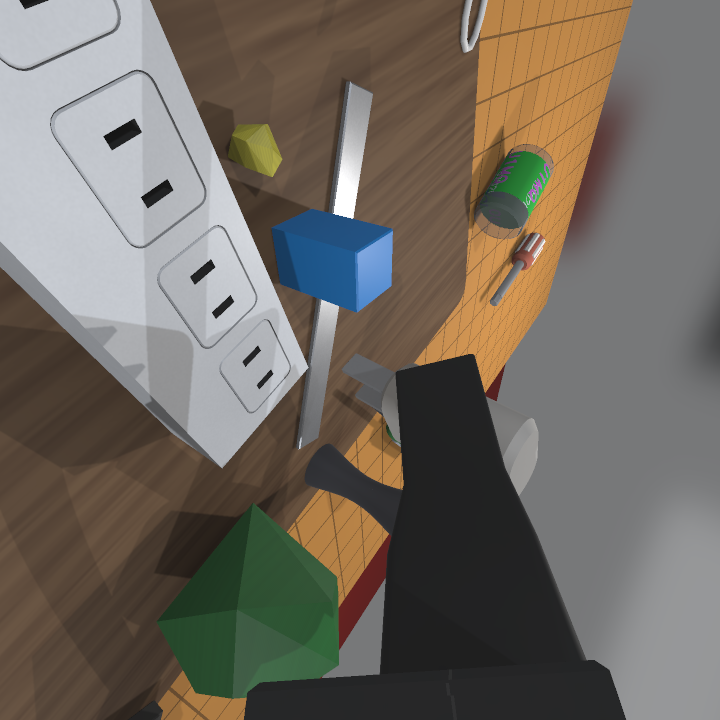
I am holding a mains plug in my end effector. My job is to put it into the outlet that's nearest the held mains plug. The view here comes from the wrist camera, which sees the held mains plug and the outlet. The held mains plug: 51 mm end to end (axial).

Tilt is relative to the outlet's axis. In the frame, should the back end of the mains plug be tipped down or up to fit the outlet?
up
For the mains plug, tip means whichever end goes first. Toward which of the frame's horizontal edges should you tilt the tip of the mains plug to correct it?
Toward the bottom edge
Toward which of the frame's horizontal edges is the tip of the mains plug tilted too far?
Toward the top edge
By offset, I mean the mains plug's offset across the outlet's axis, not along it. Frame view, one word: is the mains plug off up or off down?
up
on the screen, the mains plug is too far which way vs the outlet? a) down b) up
b
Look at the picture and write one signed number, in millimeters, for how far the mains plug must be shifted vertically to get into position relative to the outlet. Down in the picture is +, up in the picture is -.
+10.8 mm
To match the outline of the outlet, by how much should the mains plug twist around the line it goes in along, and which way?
Clockwise, 3°.
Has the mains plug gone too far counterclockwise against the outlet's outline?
Yes
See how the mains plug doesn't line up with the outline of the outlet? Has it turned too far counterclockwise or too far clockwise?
counterclockwise
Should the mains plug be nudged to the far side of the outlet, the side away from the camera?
Yes
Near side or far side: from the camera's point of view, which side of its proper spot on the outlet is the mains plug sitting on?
Near side
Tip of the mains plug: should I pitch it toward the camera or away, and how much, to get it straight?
Toward, 8°
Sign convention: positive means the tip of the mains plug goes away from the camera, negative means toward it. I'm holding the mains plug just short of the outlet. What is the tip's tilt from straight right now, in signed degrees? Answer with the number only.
8
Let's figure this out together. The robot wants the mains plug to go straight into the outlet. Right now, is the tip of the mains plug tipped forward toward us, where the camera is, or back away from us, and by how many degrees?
Back away from us, 8 degrees.
